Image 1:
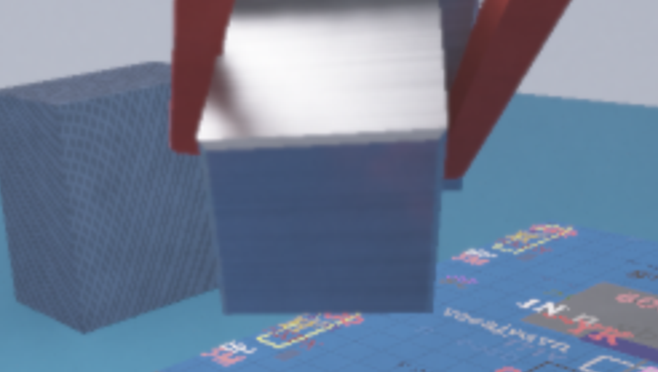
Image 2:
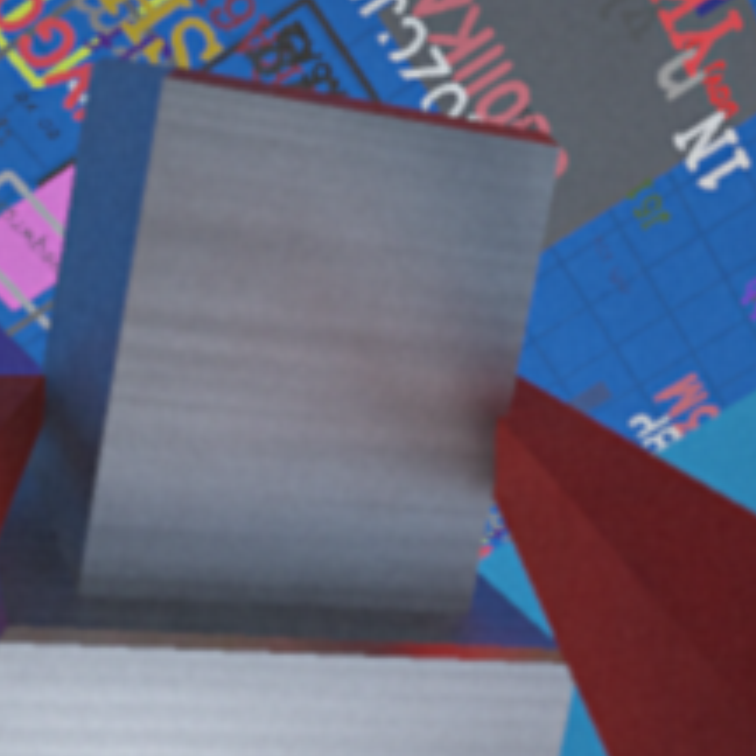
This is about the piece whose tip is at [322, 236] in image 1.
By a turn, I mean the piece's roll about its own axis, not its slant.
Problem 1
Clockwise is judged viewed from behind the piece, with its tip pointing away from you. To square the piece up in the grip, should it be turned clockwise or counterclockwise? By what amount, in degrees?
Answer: Counterclockwise, 16°
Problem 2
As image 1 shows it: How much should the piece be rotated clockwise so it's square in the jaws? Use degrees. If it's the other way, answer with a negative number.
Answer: 16
